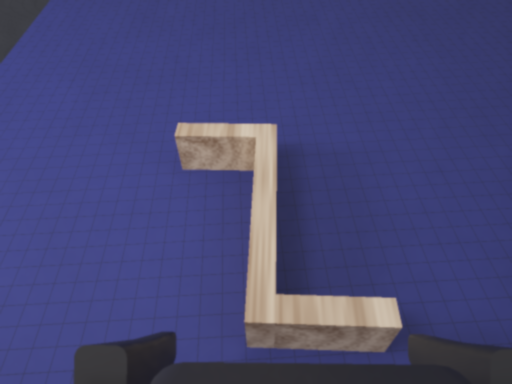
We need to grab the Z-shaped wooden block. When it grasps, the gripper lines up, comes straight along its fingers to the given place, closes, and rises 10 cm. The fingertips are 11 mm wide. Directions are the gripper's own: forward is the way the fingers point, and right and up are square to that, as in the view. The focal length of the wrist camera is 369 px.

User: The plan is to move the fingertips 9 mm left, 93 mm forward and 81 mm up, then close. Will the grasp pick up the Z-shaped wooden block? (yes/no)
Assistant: no

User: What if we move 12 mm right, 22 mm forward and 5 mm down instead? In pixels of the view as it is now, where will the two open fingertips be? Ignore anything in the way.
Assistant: (216, 338) and (417, 340)
